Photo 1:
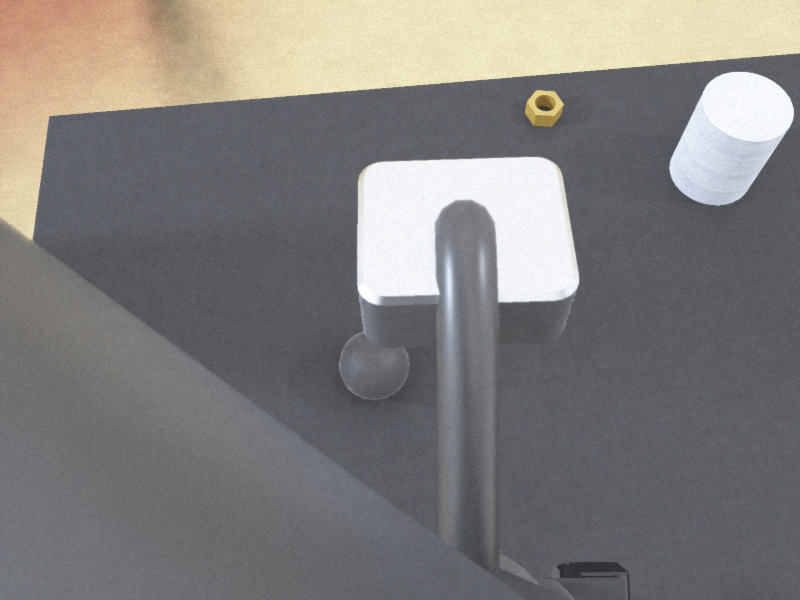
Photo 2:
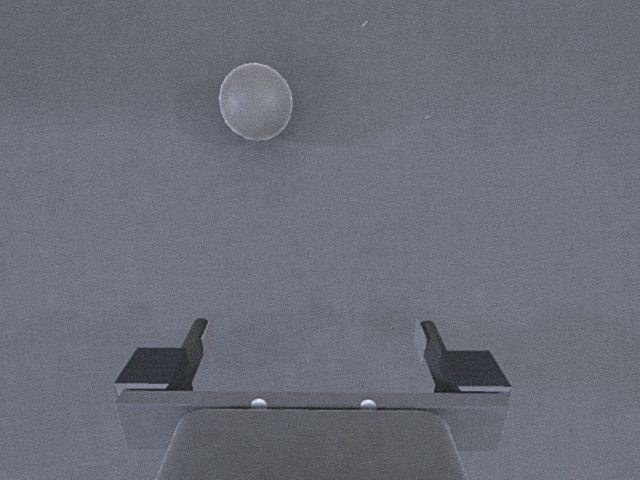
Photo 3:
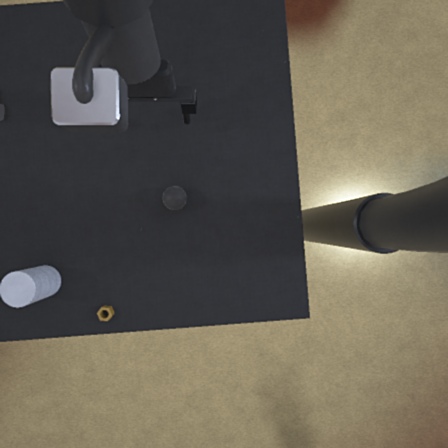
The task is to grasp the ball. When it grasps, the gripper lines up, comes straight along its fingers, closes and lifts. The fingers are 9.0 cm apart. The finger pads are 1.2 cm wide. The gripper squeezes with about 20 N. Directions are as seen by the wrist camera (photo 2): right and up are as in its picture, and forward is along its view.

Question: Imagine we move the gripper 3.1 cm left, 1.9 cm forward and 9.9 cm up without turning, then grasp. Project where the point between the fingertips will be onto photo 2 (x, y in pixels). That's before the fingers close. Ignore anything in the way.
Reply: (253, 121)

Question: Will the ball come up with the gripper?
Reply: Yes.
